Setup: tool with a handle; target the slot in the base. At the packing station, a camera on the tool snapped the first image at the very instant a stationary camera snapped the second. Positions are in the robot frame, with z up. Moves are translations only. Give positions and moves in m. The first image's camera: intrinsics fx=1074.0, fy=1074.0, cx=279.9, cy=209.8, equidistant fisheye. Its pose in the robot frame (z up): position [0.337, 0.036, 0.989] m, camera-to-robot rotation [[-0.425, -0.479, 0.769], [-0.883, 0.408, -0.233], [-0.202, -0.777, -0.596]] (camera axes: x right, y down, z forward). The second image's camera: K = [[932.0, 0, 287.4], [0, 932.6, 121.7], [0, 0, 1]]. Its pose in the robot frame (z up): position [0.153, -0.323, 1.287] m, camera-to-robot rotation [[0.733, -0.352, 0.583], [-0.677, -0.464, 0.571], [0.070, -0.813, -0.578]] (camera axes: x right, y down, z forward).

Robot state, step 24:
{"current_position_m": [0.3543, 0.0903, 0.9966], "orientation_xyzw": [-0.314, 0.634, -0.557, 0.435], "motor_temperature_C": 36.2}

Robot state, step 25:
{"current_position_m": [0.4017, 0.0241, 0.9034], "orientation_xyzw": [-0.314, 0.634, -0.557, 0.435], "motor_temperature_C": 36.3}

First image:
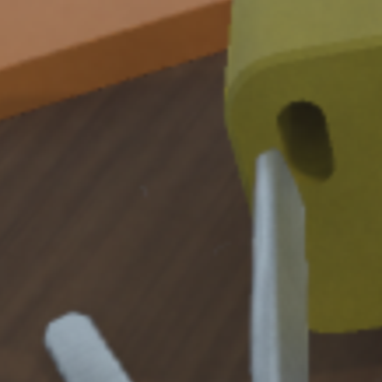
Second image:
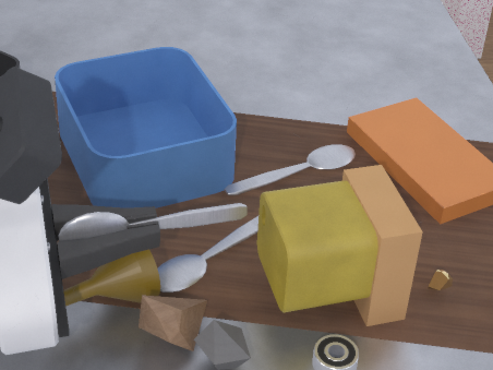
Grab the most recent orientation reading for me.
[-0.314, 0.634, -0.557, 0.435]
